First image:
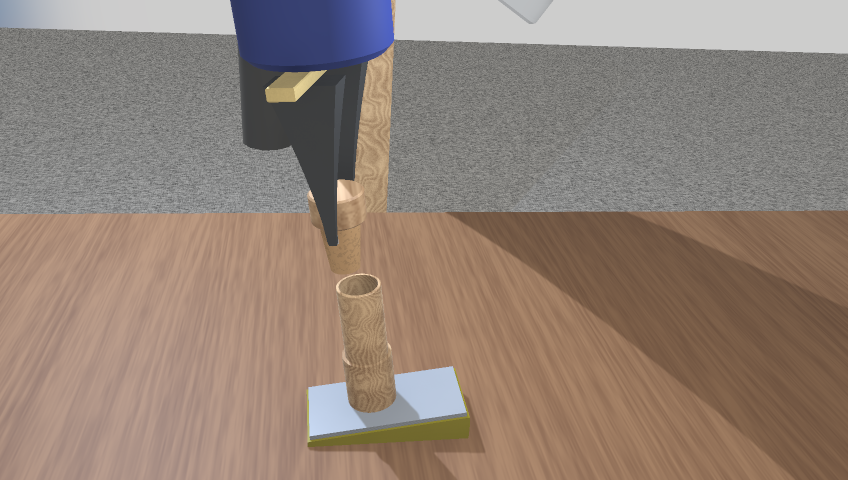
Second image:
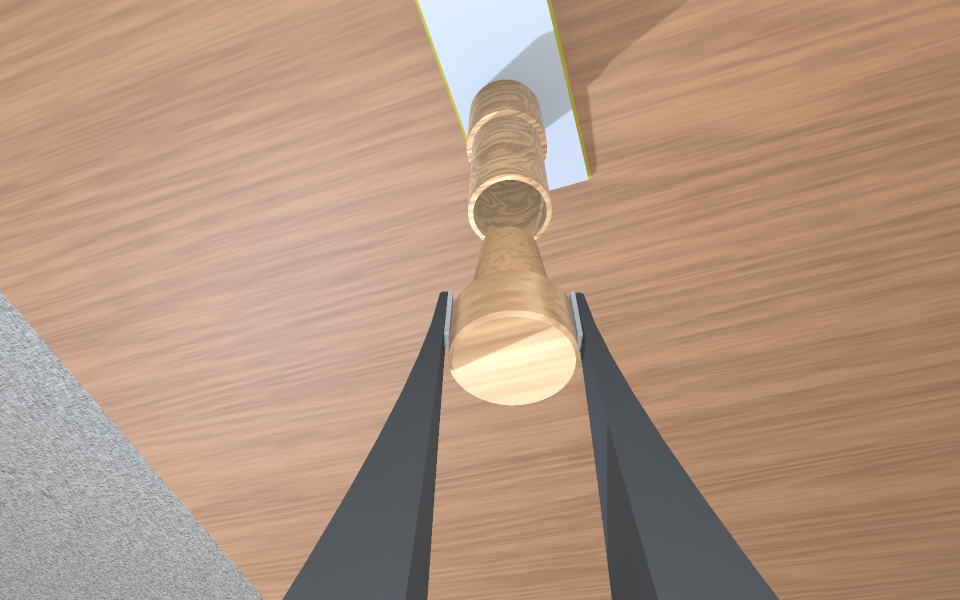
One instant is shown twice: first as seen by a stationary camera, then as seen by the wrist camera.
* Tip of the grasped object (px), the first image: (345, 266)
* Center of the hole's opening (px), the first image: (358, 284)
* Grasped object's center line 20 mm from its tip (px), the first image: (341, 234)
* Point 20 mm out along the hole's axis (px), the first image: (354, 253)
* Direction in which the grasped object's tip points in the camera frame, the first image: [0.07, 0.88, 0.47]
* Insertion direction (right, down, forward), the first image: [0.07, 0.88, 0.47]
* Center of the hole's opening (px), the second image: (509, 213)
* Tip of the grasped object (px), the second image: (509, 251)
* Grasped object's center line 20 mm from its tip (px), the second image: (510, 293)
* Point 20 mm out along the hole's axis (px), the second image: (511, 250)
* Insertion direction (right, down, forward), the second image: [0.02, -0.62, 0.78]
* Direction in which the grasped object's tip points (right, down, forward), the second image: [0.02, -0.62, 0.78]
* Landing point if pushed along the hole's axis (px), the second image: (508, 230)
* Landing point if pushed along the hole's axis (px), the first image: (347, 284)
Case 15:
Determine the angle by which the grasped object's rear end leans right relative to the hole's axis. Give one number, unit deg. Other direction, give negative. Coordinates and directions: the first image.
0
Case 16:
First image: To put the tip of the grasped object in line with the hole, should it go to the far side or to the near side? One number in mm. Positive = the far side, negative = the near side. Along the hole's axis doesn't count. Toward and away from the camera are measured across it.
-2.2
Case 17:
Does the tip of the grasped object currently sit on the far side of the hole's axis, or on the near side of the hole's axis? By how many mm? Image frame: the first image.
2.2 mm to the far side
